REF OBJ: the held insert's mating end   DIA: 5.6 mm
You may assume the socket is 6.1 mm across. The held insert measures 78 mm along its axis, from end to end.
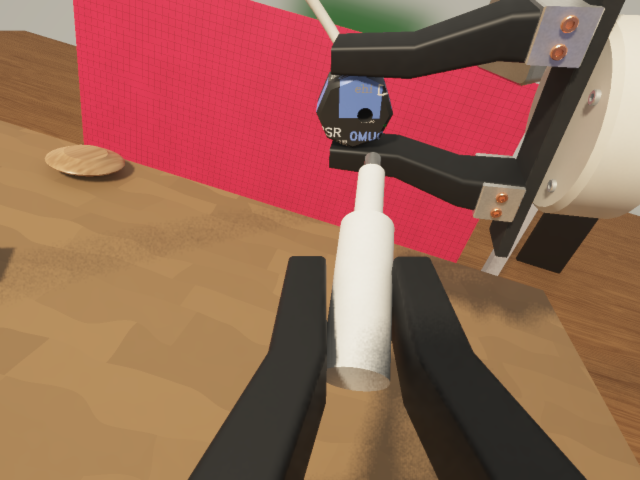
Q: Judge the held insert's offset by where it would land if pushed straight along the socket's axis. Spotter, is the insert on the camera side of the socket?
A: No
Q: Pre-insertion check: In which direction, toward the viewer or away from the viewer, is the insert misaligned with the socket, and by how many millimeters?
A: Away from the viewer, 4 mm
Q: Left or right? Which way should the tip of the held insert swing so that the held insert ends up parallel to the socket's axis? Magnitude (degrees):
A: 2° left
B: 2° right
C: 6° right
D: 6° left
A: D
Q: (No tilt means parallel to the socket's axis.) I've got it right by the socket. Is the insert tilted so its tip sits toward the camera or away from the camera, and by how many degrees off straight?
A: Tip toward the camera, 9°
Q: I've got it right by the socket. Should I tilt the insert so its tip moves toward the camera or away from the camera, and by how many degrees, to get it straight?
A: Tip away from the camera, 9°
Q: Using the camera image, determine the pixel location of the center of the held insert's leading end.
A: (373, 158)
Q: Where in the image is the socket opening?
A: (365, 115)
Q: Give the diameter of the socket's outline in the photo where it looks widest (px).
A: 15
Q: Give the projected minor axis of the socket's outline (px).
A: 14
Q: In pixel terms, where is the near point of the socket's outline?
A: (364, 108)
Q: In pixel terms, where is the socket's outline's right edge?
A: (372, 114)
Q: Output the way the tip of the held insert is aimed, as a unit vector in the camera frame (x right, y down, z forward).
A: [0.14, -0.78, 0.61]
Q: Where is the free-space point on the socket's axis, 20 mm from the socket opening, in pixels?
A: (366, 138)
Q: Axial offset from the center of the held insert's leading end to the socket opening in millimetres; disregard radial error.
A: 28 mm
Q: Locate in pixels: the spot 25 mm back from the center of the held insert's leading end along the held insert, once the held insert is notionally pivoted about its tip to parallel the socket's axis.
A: (376, 199)
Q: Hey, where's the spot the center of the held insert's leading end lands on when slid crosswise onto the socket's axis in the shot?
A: (367, 148)
